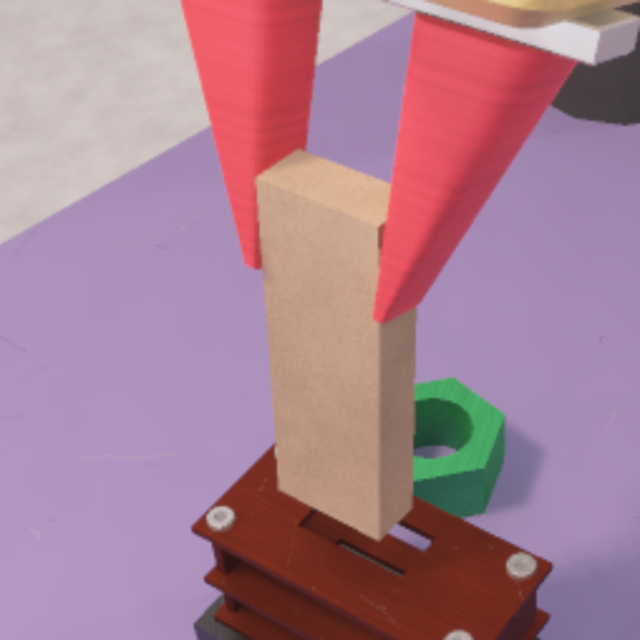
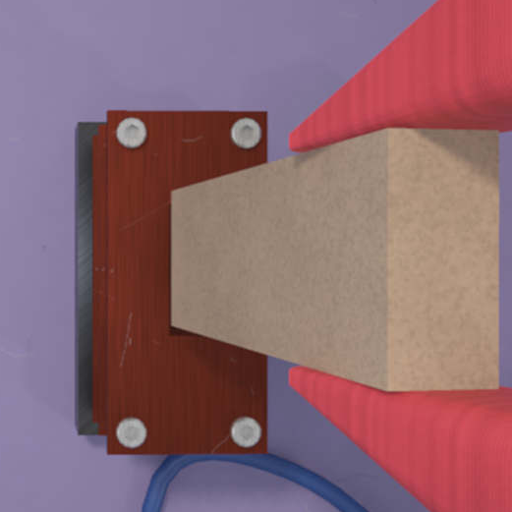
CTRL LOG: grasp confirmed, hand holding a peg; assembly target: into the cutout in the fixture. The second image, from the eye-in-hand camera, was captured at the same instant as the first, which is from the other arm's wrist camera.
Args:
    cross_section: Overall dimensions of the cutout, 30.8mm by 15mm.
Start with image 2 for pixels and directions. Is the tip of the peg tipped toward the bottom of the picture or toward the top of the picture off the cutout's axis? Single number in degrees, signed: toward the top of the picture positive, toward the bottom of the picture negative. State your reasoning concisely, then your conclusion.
Tip at [201, 258]
50 mm back along its center line: [305, 258]
If it were straight, that would be at [275, 257]
The difference has a component of 1.1 px toward the bottom of the picture
At about 6.46 px/mm, that's 1.1 / 6.46 = 0.2 mm
Its tail end leans asin(0.2 / 50) = 0° that way
=> 0
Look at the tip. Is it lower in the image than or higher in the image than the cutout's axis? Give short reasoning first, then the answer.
Tip at [201, 258], cutout at [201, 270]
Gap along the axis ≈ 13.2 mm
Pushed straight in, it lands at [188, 258]
Its miss has a component of 11.8 px toward the top of the picture
Scale that way ≈ 4.25 px/mm
Offset = 11.8 / 4.25 = 2.8 mm
=> higher
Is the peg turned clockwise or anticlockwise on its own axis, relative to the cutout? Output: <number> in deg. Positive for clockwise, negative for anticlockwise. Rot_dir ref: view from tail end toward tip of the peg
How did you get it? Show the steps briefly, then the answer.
Across its tip, its midline runs from [201, 325] to [201, 191]
Matched to the cutout, that would run from [201, 325] to [201, 191]
So it's rolled about 0°
=> 0
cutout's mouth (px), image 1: [365, 531]
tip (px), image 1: [345, 498]
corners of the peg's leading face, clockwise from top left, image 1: [278, 489], [313, 458], [412, 507], [379, 541]
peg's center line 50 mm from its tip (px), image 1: [340, 328]
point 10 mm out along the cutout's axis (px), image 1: [363, 504]
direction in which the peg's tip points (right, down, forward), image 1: [0.00, 0.71, 0.71]
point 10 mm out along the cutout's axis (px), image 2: [211, 270]
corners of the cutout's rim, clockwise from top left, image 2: [169, 204], [232, 204], [232, 335], [169, 335]
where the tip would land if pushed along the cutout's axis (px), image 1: [349, 534]
